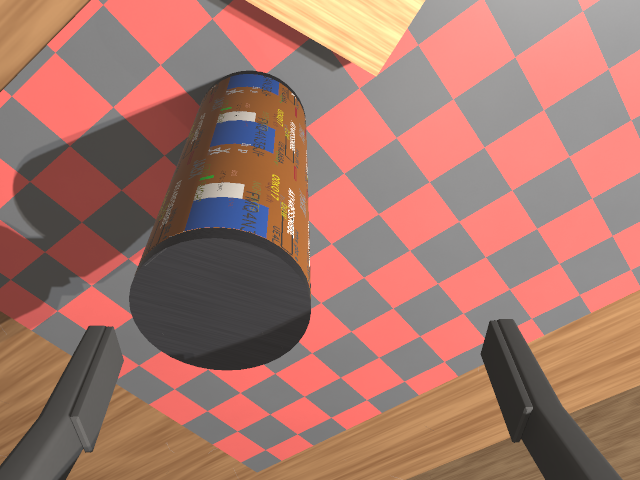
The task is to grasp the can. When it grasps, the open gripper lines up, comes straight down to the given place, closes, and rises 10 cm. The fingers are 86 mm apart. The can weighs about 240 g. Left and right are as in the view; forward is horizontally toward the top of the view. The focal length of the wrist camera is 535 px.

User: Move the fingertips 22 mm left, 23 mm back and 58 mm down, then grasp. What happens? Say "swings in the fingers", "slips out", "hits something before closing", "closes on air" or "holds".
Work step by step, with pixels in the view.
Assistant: Open fingertips: (115, 265) and (363, 262)
Their height above the table: 104 mm
Way in: clear.
The fingers overlap it by 30 mm from their tips.
Width at the pads: 52 mm
Once gripped, the pads press on it about 5° from head-on.
Weight: about 240 g
Center of mass: (241, 193), 6 mm horizontally from the middle of where it's gripped
The pads can hold that.
Answer: holds

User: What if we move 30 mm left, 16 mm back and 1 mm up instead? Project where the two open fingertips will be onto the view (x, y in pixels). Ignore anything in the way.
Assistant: (10, 391) and (356, 385)

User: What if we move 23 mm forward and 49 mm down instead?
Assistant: (148, 156) and (451, 154)

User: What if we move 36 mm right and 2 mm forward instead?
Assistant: (272, 332) and (635, 327)
